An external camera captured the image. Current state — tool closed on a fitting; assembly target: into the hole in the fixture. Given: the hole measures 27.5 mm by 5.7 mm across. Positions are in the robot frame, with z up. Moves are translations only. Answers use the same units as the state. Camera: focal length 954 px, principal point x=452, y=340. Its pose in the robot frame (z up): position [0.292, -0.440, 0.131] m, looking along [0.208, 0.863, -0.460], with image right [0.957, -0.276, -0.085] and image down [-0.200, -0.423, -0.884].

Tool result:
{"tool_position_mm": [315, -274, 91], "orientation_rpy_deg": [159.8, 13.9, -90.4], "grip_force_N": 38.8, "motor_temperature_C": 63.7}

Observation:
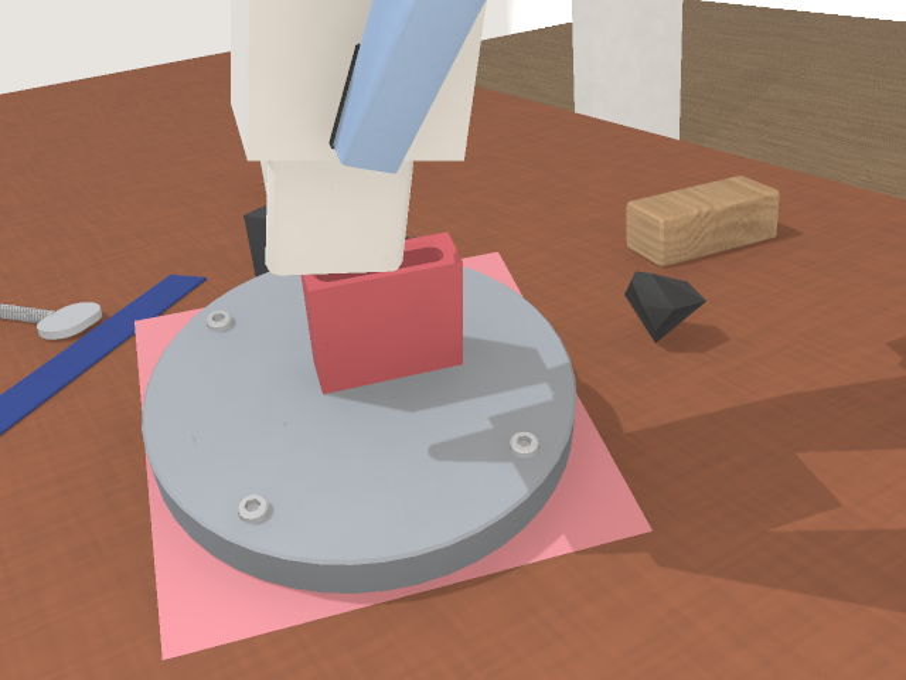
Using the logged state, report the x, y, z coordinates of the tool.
[315, -274, 91]

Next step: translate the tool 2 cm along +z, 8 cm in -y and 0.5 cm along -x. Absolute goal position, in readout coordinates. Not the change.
[310, -354, 111]

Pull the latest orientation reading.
[159.8, 13.9, -90.4]

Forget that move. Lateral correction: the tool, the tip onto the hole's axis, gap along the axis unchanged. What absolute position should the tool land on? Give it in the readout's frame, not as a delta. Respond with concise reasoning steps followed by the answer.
Now at [315, -274, 91]
Move by [12, 13, 4]
x: 315 + 12 = 327
y: -274 + 13 = -261
z: 91 + 4 = 95
So: [327, -261, 95]
